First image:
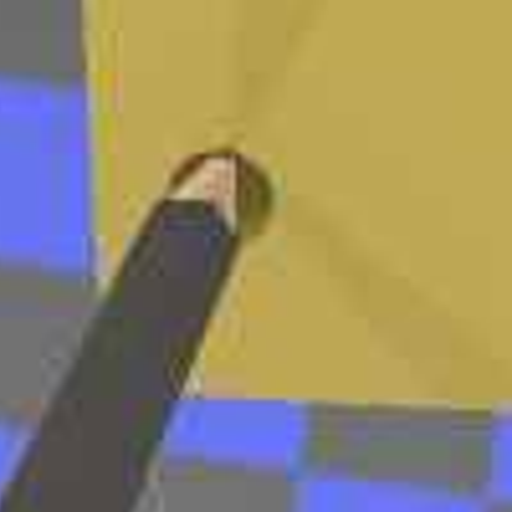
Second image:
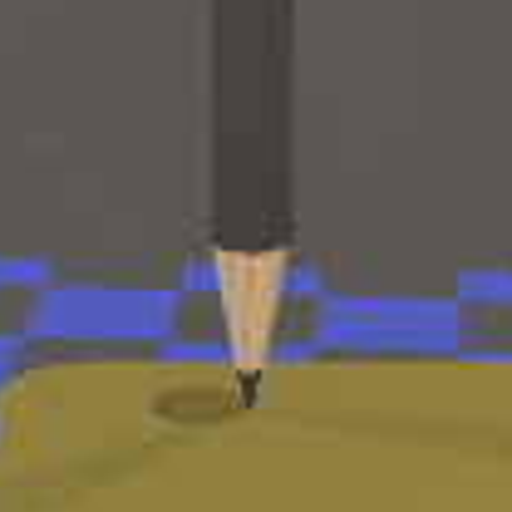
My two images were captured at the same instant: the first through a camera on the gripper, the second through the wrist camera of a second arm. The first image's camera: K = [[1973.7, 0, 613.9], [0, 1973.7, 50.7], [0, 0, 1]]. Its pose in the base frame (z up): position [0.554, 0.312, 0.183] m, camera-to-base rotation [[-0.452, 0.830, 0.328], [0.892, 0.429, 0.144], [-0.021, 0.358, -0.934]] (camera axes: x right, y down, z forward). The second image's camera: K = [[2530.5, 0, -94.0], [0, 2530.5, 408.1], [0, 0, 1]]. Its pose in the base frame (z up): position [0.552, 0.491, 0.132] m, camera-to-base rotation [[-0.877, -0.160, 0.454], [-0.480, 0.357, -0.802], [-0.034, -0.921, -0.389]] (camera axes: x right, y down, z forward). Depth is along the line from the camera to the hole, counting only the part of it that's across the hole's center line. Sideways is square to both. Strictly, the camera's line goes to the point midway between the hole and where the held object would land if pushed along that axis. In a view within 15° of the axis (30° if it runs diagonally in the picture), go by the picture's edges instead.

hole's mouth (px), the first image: (221, 199)
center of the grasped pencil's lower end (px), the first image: (229, 150)
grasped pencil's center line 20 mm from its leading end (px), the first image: (169, 280)
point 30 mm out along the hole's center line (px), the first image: (118, 411)
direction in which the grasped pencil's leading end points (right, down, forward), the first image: [0.01, -0.37, 0.93]
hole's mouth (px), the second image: (198, 405)
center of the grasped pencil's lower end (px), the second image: (249, 407)
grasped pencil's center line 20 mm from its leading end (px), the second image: (250, 174)
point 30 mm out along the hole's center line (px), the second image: (203, 50)
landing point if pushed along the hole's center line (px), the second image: (249, 408)
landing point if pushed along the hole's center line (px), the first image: (230, 149)
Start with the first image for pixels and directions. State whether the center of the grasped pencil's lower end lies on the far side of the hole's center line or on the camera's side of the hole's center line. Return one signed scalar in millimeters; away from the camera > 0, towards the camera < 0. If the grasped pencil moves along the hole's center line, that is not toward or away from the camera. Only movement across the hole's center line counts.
-4.1
